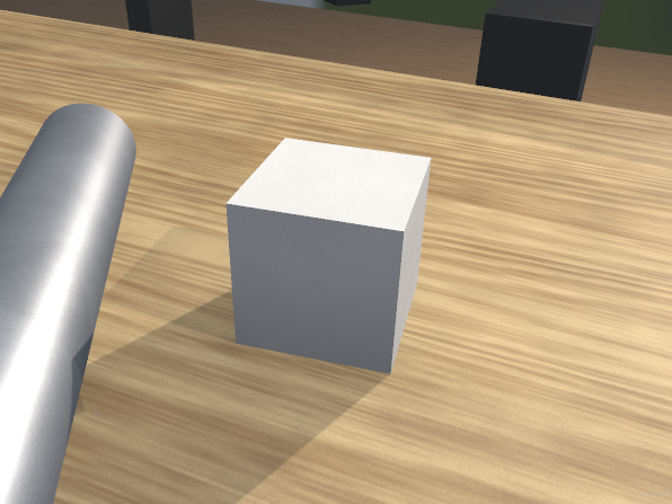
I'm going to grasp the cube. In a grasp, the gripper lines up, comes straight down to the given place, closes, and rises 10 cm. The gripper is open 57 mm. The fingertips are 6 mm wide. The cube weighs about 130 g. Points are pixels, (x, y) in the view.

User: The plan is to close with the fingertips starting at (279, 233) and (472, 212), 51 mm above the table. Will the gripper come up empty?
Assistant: Yes
